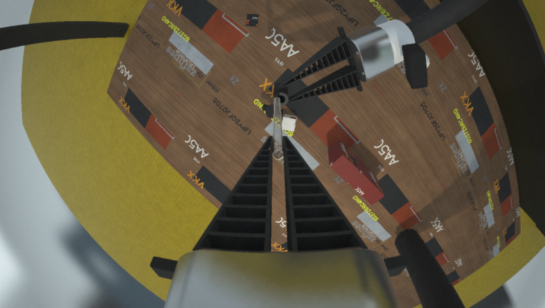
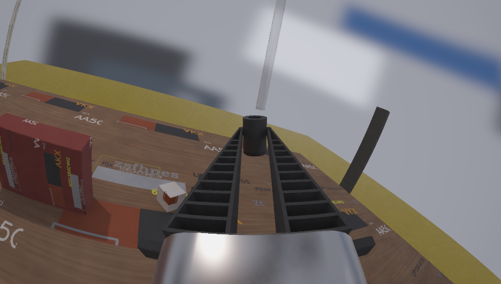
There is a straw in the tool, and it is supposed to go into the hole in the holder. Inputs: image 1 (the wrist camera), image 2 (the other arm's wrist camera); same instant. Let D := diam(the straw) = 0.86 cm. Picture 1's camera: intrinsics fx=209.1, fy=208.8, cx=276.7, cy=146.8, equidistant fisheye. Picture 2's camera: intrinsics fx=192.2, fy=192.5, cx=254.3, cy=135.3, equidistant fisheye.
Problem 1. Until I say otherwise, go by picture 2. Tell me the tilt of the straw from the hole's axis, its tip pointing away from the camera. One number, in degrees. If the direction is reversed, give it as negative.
6
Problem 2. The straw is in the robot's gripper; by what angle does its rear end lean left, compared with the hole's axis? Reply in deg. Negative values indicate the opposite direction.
-10
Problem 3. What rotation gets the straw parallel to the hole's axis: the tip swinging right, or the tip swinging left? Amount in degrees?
right, 10°
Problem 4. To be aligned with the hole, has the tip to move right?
no
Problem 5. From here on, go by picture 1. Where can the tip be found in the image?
(277, 99)
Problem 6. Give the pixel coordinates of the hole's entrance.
(280, 99)
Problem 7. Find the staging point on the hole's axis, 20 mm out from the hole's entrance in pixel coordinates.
(280, 106)
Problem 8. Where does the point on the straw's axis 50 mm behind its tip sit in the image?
(277, 111)
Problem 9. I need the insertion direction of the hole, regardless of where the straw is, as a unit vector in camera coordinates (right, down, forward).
[0.01, -0.66, 0.75]
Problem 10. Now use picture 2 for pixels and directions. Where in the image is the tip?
(260, 109)
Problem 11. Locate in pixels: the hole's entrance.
(254, 117)
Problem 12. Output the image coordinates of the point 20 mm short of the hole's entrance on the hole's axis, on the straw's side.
(254, 95)
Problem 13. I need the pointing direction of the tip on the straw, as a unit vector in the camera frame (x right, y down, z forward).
[-0.18, 0.91, 0.37]
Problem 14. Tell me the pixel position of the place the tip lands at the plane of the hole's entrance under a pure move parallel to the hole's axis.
(260, 116)
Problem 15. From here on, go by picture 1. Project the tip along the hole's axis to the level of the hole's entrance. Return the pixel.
(277, 97)
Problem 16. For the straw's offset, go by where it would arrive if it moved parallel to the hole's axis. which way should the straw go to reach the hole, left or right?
right
